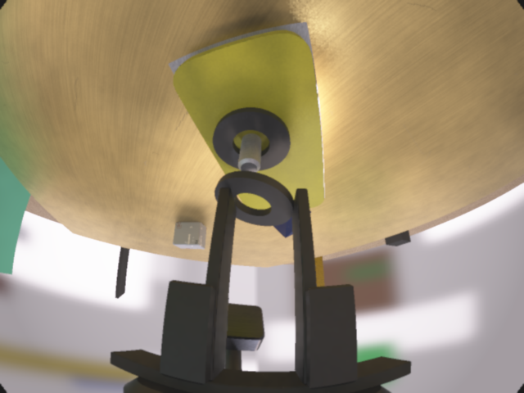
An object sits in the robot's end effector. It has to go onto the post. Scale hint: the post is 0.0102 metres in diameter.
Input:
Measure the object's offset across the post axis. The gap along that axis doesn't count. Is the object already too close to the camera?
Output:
No

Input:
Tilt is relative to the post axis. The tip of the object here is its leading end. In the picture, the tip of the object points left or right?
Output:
right

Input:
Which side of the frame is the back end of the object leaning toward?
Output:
Left

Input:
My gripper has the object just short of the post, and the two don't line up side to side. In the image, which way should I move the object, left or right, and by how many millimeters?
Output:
Left, 4 mm

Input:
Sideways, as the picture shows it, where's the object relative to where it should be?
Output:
Too far right
